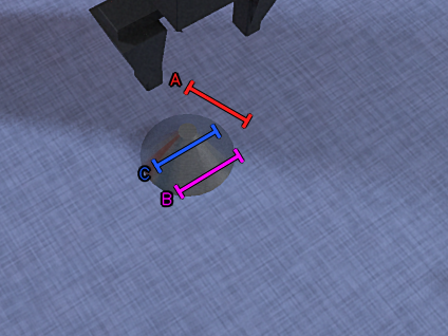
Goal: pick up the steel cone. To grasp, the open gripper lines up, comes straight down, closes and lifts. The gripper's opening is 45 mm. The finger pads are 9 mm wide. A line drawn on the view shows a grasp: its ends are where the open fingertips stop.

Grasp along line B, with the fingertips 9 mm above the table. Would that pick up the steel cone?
No
